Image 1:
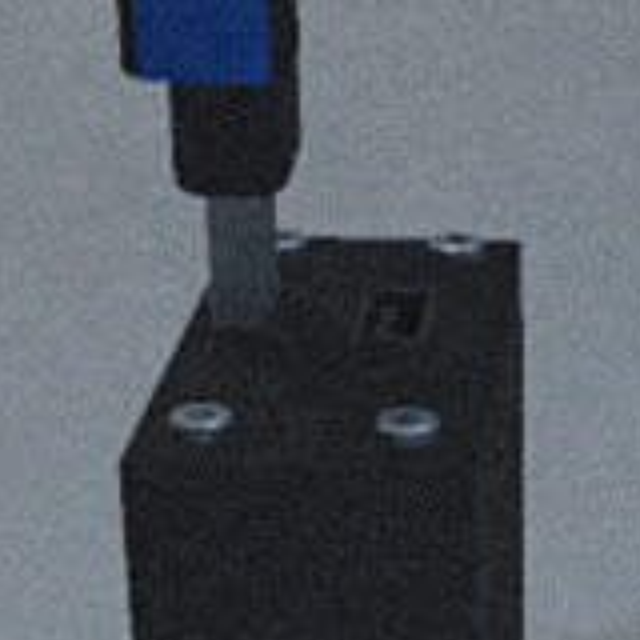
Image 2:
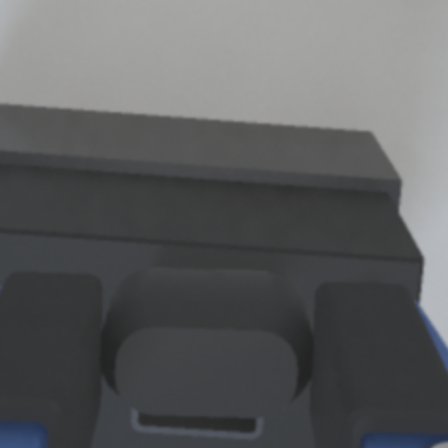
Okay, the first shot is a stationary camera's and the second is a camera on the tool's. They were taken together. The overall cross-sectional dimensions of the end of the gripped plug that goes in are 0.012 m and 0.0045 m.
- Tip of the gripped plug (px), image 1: x=246, y=308
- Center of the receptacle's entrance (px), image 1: x=395, y=314
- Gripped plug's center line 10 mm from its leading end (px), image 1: x=240, y=191
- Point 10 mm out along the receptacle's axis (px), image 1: x=392, y=197
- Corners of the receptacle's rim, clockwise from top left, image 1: x=373, y=291, x=431, y=292, x=417, y=339, x=357, y=338
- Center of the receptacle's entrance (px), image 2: x=198, y=406
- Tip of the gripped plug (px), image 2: x=208, y=289
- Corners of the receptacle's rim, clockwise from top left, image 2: x=139, y=380, x=259, y=388, x=255, y=433, x=137, y=425
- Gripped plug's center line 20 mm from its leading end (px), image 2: x=207, y=338
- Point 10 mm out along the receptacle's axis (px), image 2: x=196, y=436
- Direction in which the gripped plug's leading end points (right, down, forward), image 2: [-0.02, -0.28, 0.96]
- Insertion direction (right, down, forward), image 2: [-0.02, -0.28, 0.96]
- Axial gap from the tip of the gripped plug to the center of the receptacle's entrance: 0.2 mm
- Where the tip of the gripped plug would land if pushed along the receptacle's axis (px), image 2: x=208, y=289
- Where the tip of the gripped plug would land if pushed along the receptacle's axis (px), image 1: x=246, y=310

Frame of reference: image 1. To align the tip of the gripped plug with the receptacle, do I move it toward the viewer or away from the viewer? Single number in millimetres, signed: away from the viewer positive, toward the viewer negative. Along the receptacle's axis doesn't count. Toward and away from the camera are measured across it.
-2.0

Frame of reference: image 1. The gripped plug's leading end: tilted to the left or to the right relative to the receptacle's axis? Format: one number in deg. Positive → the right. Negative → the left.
0

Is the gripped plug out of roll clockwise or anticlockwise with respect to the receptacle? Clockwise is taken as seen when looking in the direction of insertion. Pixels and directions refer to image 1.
Anticlockwise
